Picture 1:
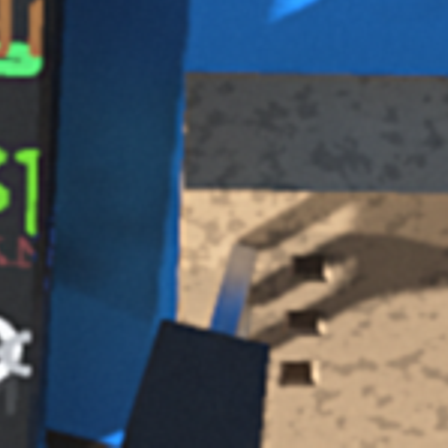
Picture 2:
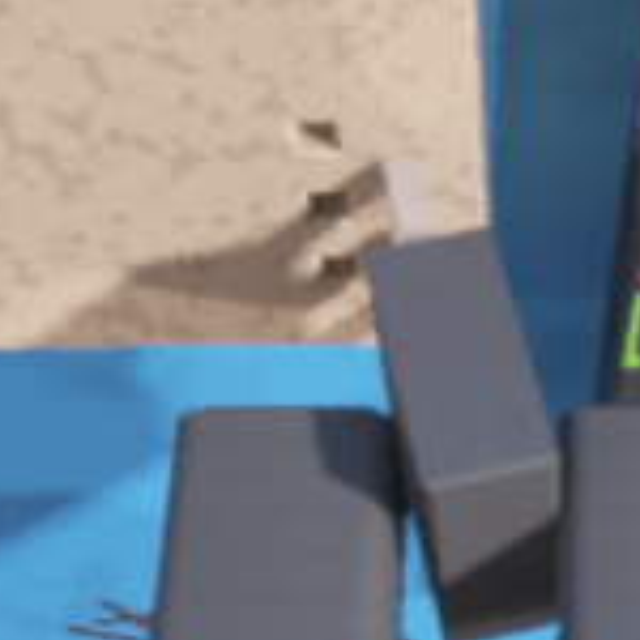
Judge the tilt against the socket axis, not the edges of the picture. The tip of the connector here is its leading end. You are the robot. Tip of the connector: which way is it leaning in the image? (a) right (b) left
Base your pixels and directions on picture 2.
b
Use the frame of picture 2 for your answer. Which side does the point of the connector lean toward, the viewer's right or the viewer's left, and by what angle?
The viewer's left, 14°
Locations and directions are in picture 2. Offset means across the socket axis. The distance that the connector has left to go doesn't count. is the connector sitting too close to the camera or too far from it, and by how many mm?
too far from the camera, 1.1 mm
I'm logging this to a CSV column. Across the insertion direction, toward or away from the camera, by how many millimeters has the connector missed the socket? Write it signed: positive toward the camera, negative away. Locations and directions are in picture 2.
-1.1
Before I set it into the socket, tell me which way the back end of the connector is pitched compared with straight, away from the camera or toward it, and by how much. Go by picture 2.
Toward the camera by 2°
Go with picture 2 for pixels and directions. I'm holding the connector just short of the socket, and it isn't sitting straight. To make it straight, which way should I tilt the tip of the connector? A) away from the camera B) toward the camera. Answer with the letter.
B
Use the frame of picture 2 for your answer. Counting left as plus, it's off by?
-4.3 mm
